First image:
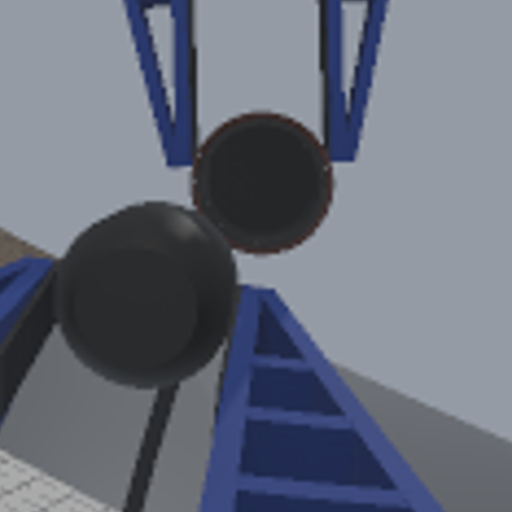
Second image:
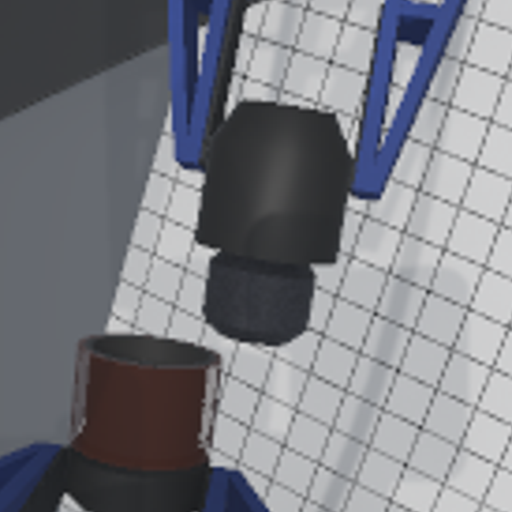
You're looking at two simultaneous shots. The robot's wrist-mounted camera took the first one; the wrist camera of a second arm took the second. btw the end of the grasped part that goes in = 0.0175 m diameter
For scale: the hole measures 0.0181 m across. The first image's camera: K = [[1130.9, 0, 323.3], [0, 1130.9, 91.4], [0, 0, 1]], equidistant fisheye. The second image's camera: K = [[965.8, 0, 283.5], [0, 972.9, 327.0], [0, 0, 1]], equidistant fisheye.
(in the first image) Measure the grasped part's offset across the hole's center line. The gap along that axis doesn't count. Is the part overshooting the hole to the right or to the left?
left
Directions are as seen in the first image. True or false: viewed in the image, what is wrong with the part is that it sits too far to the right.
False
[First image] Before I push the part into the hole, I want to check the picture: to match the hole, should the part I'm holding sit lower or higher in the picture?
higher
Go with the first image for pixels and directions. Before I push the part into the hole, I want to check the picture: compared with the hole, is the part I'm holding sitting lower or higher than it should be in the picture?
lower
